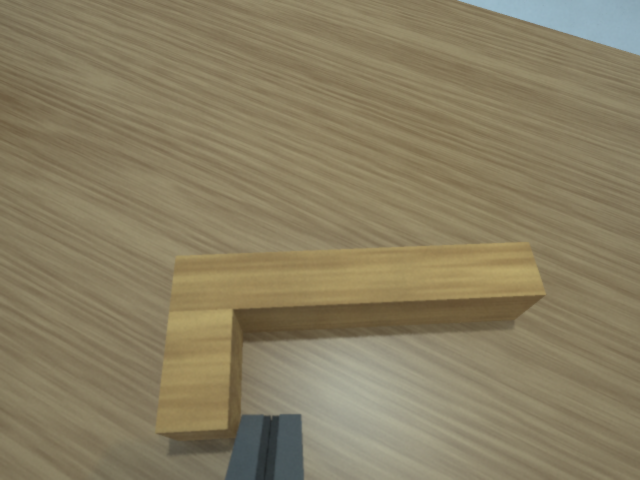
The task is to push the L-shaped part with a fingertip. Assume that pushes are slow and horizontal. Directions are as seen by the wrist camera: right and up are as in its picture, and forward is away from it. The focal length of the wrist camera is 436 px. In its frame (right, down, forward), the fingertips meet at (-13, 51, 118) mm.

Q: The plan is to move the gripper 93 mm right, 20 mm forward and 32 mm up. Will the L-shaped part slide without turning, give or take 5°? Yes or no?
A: Yes
